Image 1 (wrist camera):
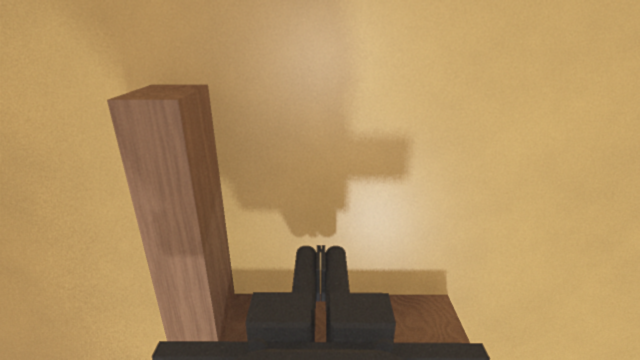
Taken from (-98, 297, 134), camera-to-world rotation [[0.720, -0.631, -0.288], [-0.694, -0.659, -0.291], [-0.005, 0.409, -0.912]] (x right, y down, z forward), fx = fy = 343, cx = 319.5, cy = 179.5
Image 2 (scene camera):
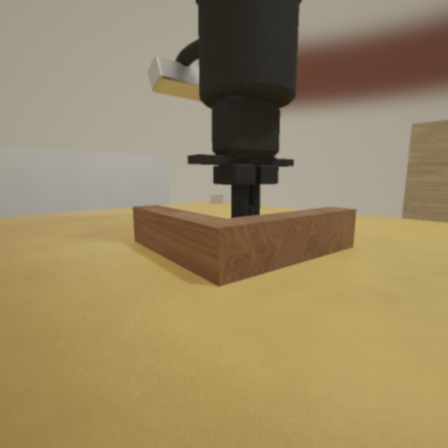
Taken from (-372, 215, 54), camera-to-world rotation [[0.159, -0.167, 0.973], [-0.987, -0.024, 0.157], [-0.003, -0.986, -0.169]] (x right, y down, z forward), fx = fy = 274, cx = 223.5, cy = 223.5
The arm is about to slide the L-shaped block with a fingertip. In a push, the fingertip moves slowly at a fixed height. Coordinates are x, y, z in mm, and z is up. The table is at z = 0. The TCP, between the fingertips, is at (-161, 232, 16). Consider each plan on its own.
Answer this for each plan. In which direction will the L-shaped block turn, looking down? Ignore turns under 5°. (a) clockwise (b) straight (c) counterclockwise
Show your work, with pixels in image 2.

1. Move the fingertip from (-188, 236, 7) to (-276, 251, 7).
Center of mass: (234, 234)
Path: (236, 245) to (172, 299)
Looking along the push, its line passes 1 mm left of the center of mass.
That leaves almost no lever to turn it.
Answer: b

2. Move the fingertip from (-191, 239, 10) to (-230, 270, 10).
Center of mass: (234, 234)
Path: (231, 242) to (167, 257)
The line of the push goes through the center of mass.
That leaves almost no lever to turn it.
Answer: b

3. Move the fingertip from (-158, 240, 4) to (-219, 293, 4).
Center of mass: (234, 234)
Path: (235, 239) to (139, 258)
Looking along the push, its line passes 23 mm right of the center of mass.
Pushing on the right turns it counterclockwise.
Answer: c

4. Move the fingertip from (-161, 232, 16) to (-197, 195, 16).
Center of mass: (234, 234)
Path: (245, 226) to (299, 238)
Looking along the push, its line passes 24 mm left of the center of mass.
Pushing on the left turns it clockwise.
Answer: a

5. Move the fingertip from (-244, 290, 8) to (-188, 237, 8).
Center of mass: (234, 234)
Path: (121, 265) to (235, 243)
The line of the push goes through the center of mass.
That leaves almost no lever to turn it.
Answer: b

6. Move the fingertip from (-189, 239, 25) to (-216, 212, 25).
Center of mass: (234, 234)
Path: (231, 220) to (271, 228)
Looking along the push, its line passes 2 mm right of the center of mass.
That leaves almost no lever to turn it.
Answer: b
